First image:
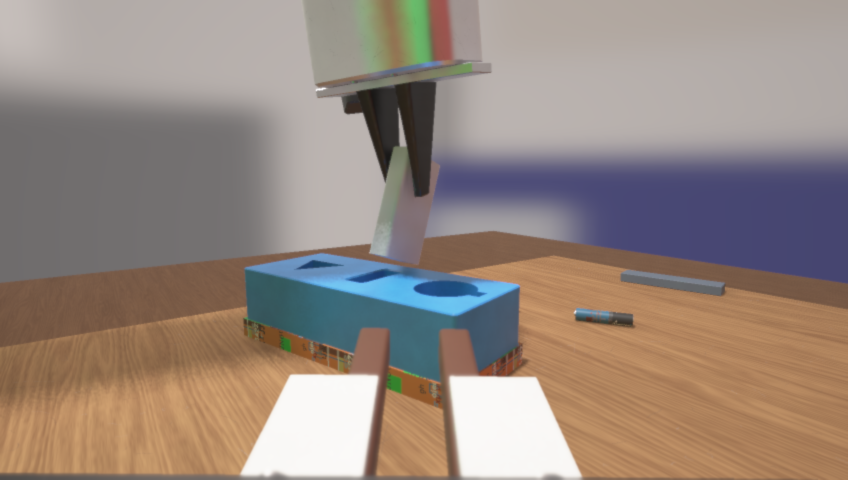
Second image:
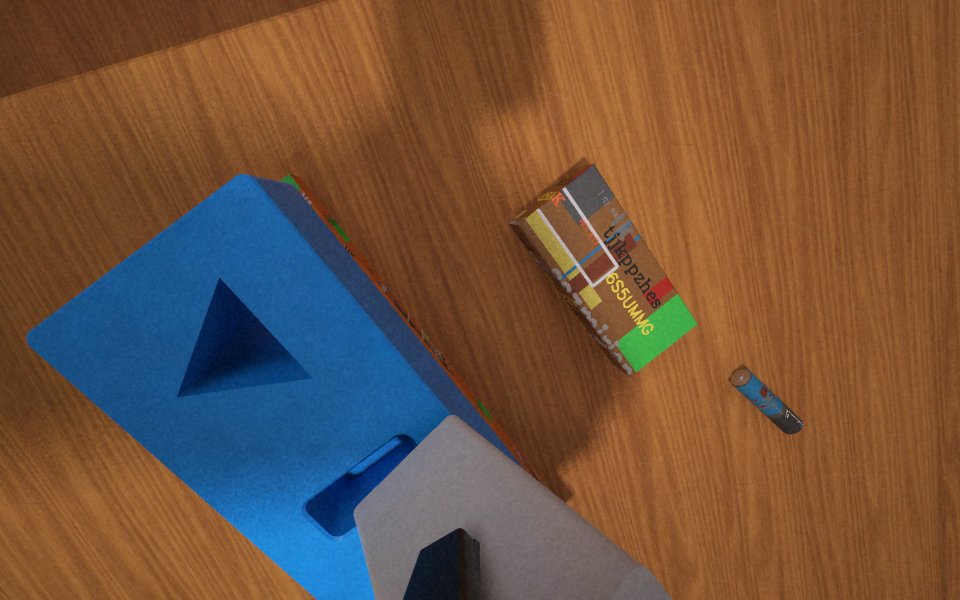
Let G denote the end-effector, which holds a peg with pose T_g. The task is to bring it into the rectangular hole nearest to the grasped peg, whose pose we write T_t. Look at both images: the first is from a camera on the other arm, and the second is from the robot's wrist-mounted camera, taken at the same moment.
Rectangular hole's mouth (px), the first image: x=374, y=275
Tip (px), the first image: x=394, y=259
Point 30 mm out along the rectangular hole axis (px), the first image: x=373, y=232
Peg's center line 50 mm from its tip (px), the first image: x=409, y=192
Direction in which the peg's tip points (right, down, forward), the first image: [-0.21, 0.97, -0.09]
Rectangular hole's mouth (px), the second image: x=369, y=488
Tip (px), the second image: x=420, y=477
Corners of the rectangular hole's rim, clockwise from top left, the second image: x=299, y=508, x=404, y=432, x=437, y=468, x=335, y=542
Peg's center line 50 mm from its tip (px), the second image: x=491, y=584
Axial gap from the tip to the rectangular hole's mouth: 8.7 mm
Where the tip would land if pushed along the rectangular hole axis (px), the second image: x=420, y=460
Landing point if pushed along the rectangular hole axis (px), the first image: x=394, y=271
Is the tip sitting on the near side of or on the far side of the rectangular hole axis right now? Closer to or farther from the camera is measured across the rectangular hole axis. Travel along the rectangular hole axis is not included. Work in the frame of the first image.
Far side
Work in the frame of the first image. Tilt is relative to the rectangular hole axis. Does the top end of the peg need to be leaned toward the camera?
Yes
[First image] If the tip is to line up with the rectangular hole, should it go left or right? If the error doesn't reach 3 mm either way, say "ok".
Left
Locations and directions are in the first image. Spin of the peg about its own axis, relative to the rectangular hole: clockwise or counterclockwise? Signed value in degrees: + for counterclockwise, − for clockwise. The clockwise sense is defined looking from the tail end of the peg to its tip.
1
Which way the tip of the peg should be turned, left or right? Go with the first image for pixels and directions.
It should be turned to the right.
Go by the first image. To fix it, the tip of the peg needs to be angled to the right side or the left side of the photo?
It needs to be angled to the right side.
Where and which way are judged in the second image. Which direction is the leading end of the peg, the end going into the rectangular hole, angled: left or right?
left
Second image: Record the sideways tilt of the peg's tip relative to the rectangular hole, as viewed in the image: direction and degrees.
Left, 15°
